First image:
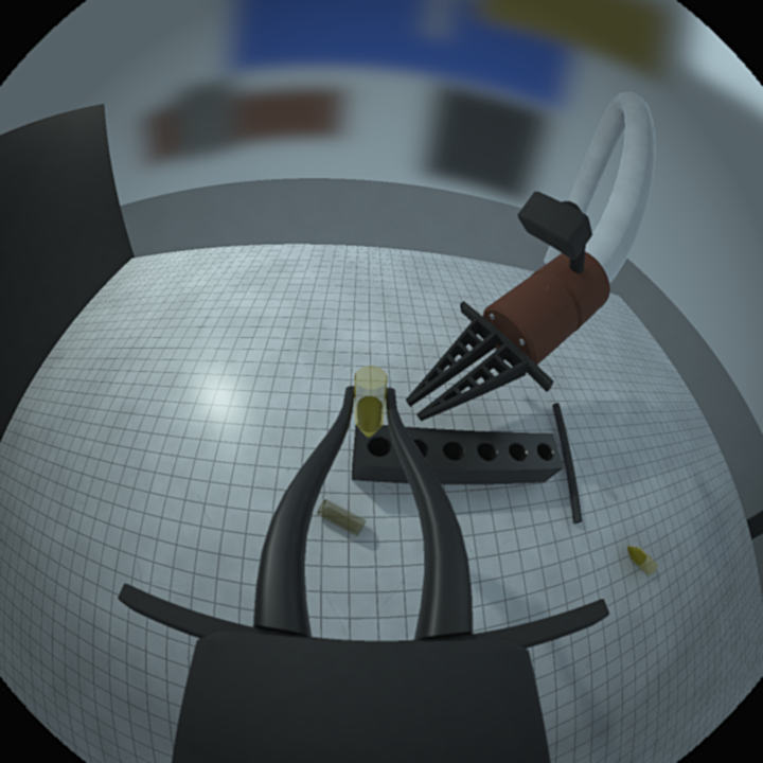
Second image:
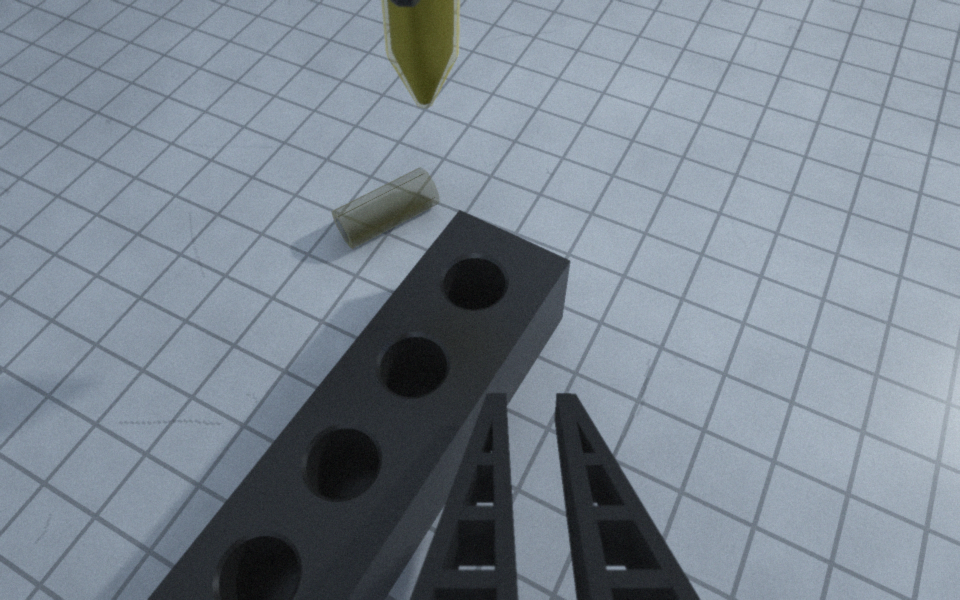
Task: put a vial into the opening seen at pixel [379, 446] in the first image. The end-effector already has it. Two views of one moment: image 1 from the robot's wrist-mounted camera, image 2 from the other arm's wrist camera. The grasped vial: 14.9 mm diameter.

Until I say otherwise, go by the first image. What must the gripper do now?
Swing the vial's tail end 4° right and 2° toward the camera, pivoting on its tip. Move the vial 7.9 mm right and 18.2 mm away from the camera. Then push it straight in.
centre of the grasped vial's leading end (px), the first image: (368, 434)
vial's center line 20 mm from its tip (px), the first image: (369, 413)
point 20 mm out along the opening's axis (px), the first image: (382, 432)
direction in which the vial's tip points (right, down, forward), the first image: [-0.05, 0.69, 0.73]
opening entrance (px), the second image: (474, 281)
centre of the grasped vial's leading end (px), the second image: (424, 102)
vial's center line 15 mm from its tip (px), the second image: (422, 43)
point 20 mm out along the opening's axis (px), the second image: (470, 233)
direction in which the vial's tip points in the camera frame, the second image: [-0.04, 0.56, 0.83]
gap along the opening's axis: 44.3 mm
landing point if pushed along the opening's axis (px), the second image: (440, 229)
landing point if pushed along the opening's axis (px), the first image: (364, 466)
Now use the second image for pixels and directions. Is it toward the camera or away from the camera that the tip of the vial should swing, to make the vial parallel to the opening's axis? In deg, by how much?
1° away
